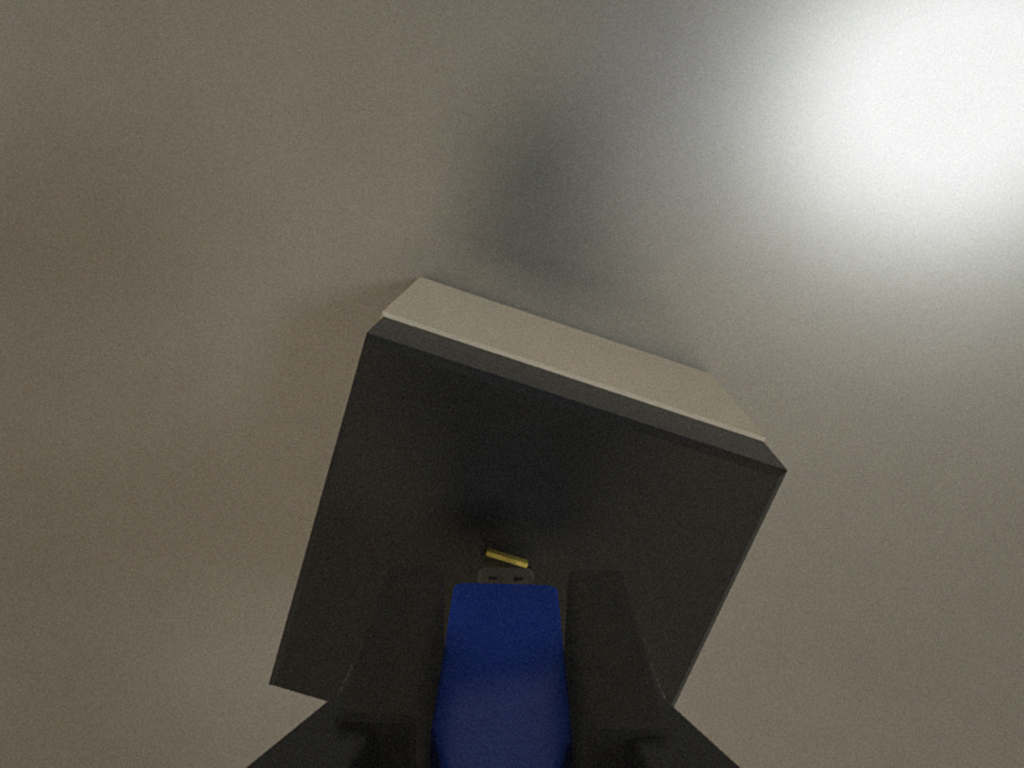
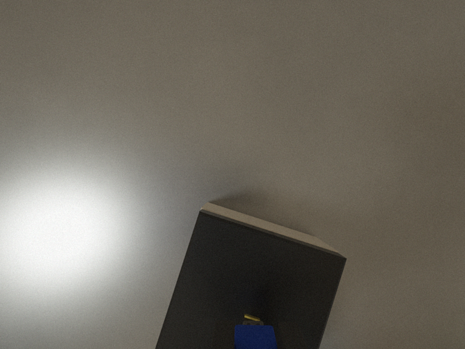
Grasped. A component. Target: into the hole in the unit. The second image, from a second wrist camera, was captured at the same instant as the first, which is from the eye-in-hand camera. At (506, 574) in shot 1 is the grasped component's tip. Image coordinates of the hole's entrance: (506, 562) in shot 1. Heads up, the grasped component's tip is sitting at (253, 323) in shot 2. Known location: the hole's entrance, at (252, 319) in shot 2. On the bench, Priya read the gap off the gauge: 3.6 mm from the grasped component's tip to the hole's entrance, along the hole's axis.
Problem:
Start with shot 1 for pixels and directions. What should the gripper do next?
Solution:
Twist the component 16.9° clockwise, as seen from its rear end. Then slide it straight in.
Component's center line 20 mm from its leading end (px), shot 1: (503, 658)
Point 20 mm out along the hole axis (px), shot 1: (500, 643)
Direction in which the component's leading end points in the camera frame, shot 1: [0.01, -0.26, 0.96]
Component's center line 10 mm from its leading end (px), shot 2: (254, 335)
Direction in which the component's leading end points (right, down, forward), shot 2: [0.02, 0.00, 1.00]
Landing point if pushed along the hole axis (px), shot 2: (252, 319)
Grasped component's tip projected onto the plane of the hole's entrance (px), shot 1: (506, 561)
